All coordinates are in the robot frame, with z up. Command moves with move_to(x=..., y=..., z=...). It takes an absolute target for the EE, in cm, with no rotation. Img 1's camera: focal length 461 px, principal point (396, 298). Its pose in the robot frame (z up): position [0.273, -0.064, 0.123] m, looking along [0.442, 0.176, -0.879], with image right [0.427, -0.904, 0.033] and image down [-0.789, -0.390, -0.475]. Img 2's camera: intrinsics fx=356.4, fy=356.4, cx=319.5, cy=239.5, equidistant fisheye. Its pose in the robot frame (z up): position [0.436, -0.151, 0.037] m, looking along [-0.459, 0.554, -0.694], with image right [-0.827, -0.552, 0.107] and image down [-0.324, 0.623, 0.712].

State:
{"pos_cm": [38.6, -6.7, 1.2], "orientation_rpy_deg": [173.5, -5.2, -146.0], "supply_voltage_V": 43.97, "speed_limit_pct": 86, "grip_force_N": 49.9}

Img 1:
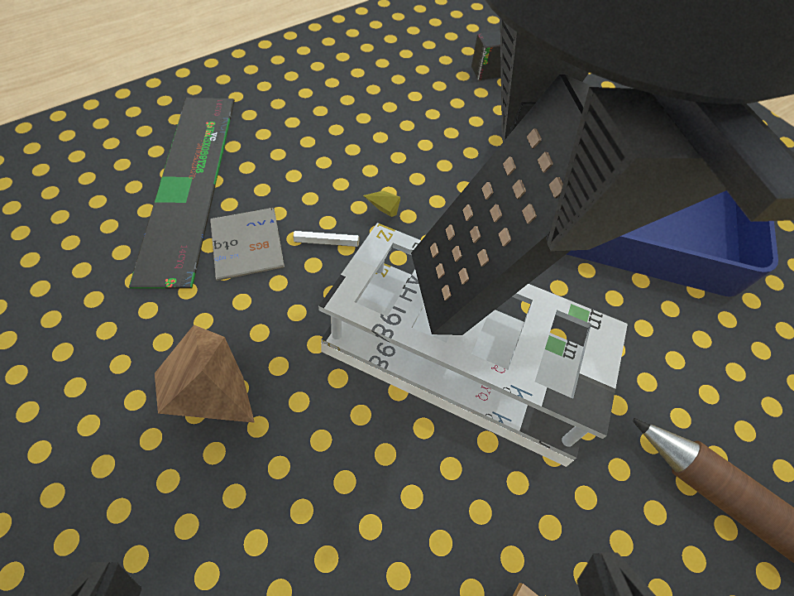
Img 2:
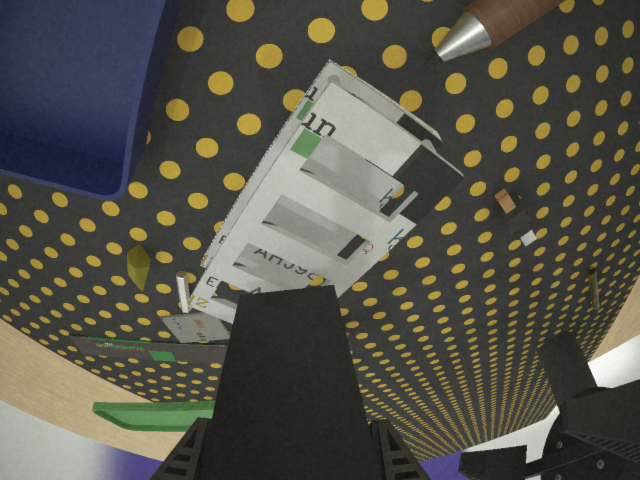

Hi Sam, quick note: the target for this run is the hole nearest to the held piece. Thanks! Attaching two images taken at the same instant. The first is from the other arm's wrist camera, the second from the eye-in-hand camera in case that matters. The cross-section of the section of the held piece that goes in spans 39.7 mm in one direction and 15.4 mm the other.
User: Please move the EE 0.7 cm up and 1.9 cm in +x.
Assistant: move_to(x=40.5, y=-6.7, z=1.9)

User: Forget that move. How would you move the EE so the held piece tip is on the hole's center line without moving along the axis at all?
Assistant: move_to(x=39.3, y=-7.1, z=1.1)
